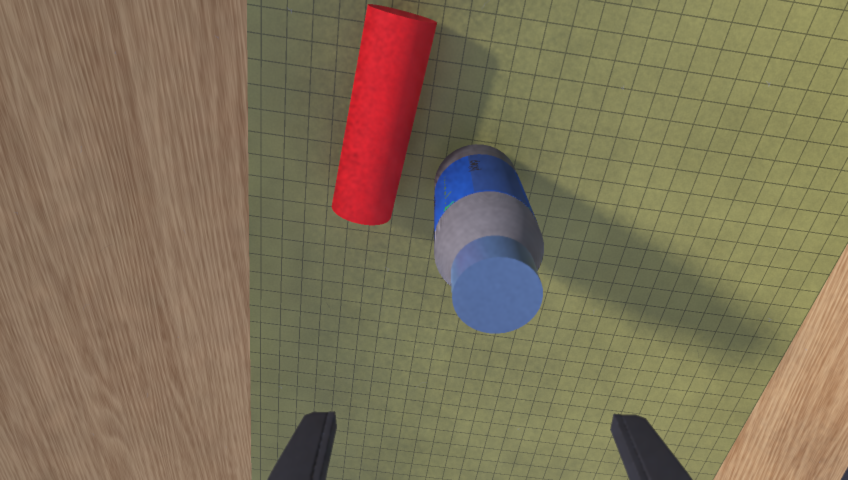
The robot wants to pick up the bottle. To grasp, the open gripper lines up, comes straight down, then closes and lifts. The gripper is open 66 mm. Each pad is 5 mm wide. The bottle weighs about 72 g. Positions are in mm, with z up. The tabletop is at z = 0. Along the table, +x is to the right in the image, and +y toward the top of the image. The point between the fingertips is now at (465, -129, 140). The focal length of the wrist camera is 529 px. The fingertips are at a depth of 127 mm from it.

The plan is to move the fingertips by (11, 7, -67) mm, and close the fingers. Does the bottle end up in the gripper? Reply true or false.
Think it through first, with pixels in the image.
Open fingertips: (397, 260) and (587, 260)
Their height above the table: 74 mm
Way in: clear.
The fingers overlap it by 23 mm from their tips.
Width at the pads: 32 mm
Once gripped, the pads press on it about 25° from head-on.
Weight: about 72 g
Center of mass: (483, 223), 0 mm horizontally from the middle of where it's gripped
The pads can hold that.
Answer: true
